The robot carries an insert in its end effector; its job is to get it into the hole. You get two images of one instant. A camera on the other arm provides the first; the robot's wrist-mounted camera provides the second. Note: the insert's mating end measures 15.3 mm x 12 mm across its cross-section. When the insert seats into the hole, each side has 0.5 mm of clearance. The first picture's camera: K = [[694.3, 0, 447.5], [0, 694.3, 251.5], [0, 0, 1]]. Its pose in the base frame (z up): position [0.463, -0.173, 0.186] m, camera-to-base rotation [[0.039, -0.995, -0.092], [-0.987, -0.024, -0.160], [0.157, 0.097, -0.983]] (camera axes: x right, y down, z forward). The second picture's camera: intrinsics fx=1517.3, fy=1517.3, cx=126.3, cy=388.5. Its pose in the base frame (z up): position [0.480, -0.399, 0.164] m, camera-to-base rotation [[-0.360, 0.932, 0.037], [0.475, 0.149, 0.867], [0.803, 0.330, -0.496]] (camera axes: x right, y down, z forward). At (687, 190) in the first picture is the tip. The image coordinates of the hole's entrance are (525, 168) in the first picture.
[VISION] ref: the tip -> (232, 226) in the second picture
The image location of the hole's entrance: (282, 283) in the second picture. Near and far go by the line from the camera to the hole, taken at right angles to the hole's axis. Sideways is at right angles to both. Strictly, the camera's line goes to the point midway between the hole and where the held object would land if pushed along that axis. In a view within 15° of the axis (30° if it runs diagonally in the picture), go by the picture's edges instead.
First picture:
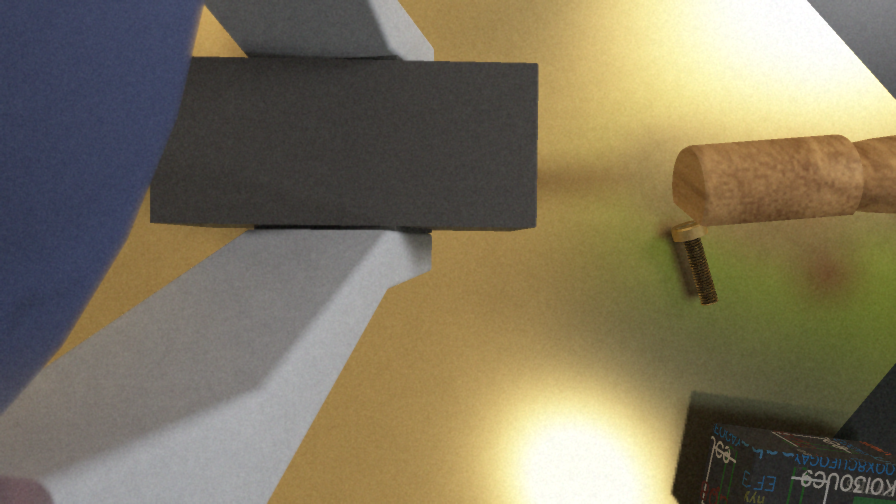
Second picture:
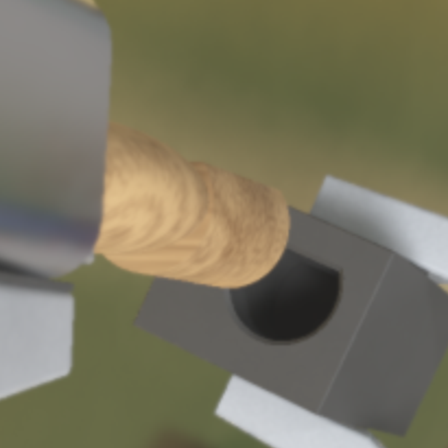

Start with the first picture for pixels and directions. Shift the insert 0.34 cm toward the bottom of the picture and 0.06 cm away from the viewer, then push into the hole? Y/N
No. That move goes the wrong way. Swing the insert's rear end 5° toward the bottom of the picture, pivoting on its tip. Twist it 22° clockwise, as seen from its rear end. Shift the insert 0.34 cm toward the top of the picture and 0.06 cm away from the viewer. Then slide it straight in.
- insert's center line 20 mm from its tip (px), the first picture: (802, 181)
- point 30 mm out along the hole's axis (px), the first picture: (700, 170)
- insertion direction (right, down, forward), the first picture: [-1.00, -0.01, -0.03]
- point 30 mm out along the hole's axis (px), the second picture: (213, 248)
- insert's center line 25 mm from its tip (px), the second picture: (150, 203)
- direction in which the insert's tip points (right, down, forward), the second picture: [0.42, 0.00, 0.91]
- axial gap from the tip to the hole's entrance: 2.78 cm
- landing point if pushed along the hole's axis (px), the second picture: (294, 262)
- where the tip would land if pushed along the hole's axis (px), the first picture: (525, 188)
